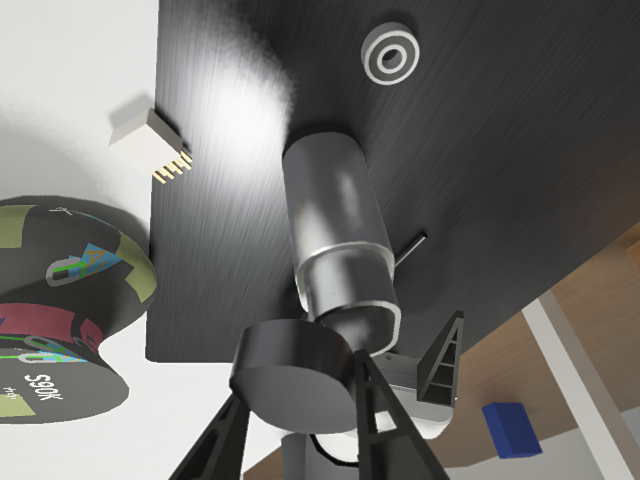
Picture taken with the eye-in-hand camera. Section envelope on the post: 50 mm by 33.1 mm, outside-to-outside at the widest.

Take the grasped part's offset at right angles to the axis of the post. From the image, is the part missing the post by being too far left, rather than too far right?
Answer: Yes
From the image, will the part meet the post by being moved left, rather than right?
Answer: No
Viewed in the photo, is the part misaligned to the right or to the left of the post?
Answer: Left
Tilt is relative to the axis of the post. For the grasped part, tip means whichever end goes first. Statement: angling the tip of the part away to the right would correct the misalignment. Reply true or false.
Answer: false
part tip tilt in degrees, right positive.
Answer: 13
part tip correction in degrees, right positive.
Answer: -13
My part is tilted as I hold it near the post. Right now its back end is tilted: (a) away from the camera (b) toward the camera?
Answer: b
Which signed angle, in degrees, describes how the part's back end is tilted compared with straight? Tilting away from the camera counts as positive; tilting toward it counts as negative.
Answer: -6°
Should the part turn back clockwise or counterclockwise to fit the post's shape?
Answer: clockwise
